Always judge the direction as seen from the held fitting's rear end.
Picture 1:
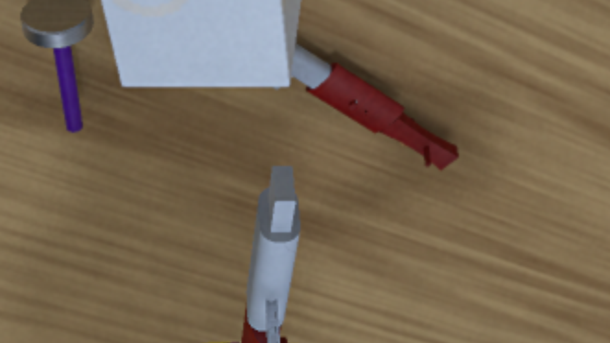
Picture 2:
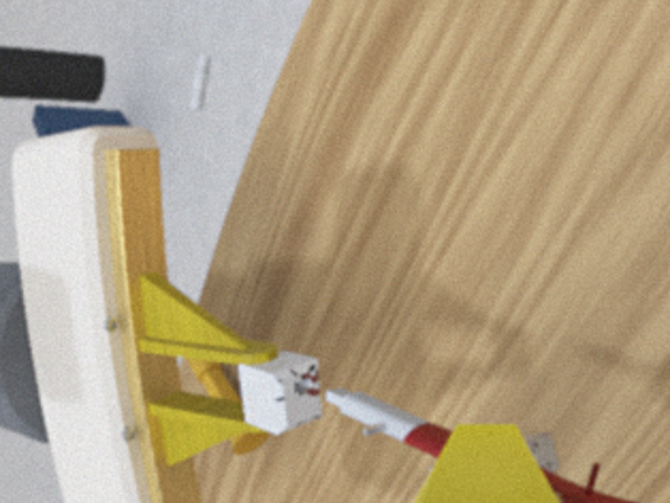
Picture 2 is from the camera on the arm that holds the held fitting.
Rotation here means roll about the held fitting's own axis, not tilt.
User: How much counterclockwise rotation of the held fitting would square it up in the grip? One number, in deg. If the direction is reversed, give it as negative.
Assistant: 9
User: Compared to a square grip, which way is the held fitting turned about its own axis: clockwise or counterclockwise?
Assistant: clockwise
